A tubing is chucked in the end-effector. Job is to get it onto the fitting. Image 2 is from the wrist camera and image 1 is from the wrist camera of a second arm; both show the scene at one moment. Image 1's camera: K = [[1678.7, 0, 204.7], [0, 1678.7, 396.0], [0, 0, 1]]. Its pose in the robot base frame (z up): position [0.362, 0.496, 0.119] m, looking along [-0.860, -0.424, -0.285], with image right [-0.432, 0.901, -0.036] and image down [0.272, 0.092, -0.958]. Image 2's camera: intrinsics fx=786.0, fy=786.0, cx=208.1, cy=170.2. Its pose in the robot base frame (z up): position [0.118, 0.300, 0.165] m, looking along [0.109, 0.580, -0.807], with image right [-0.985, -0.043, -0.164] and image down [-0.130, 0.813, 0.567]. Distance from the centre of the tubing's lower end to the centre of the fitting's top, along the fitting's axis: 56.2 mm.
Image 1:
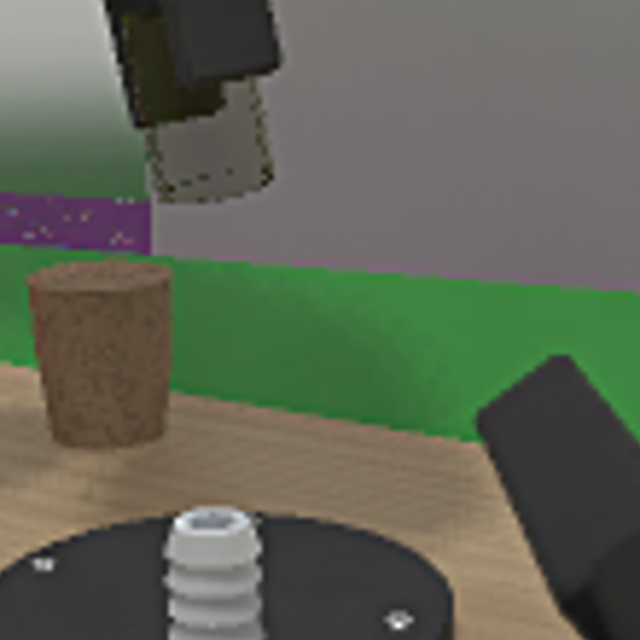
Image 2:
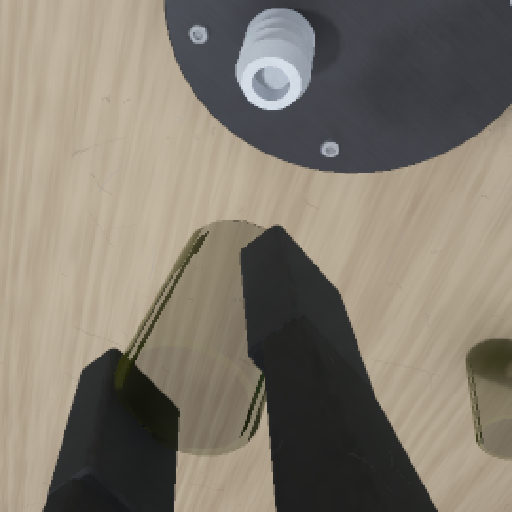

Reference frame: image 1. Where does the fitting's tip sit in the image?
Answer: (212, 521)
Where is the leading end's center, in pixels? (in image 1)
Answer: (216, 186)
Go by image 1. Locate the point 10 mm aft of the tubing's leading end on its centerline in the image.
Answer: (204, 124)
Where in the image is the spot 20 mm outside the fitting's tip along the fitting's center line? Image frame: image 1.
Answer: (207, 407)
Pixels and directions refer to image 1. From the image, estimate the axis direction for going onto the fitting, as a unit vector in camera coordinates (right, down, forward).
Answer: [0.04, 0.96, 0.28]
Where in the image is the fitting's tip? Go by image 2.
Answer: (270, 83)
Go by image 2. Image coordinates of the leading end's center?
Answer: (240, 272)
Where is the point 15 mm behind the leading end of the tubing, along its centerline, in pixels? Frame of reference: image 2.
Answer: (214, 332)
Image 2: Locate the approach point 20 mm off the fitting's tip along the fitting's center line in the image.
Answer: (260, 134)
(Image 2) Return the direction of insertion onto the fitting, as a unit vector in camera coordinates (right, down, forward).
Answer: [0.16, -0.57, 0.81]
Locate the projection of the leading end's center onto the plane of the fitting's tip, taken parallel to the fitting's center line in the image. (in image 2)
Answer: (275, 94)
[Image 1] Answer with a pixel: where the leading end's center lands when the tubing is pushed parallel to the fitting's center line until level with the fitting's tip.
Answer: (228, 521)
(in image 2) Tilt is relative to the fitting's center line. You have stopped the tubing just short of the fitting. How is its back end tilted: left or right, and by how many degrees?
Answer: Left, 7°
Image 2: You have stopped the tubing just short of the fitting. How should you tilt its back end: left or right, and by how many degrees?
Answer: Right, 7°
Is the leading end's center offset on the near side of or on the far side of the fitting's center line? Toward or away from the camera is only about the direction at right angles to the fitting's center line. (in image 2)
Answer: Far side
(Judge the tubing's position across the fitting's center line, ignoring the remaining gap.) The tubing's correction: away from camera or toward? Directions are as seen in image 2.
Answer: Toward the camera.
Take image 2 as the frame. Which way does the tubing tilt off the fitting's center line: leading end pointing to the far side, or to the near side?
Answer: Far side
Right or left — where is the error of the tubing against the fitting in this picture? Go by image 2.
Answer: Right
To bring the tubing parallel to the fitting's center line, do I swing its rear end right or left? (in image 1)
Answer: Right
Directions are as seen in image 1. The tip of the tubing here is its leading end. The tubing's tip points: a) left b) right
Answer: b
